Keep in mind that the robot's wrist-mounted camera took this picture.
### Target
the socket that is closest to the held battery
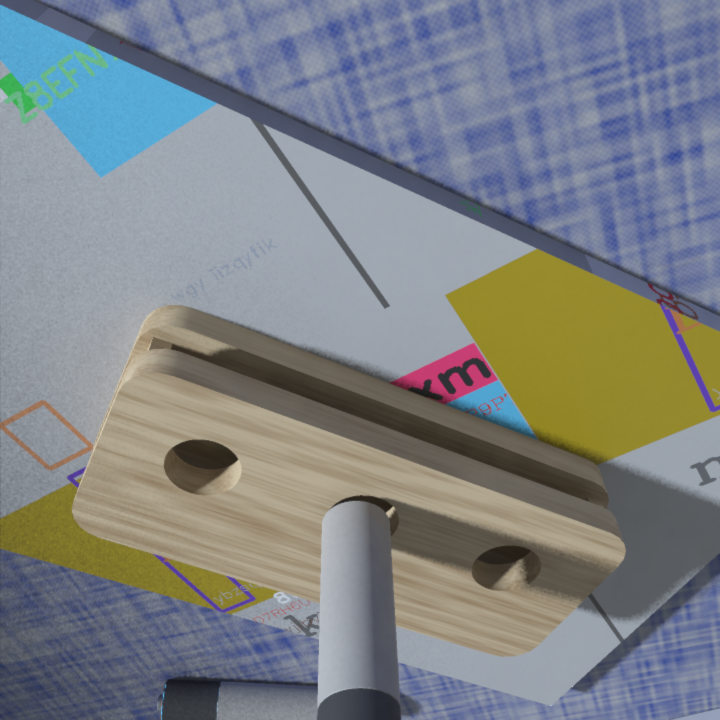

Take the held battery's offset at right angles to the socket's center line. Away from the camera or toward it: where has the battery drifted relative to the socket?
Toward it
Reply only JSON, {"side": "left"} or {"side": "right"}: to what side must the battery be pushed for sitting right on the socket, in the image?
{"side": "right"}
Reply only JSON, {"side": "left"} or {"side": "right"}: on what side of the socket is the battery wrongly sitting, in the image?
{"side": "left"}
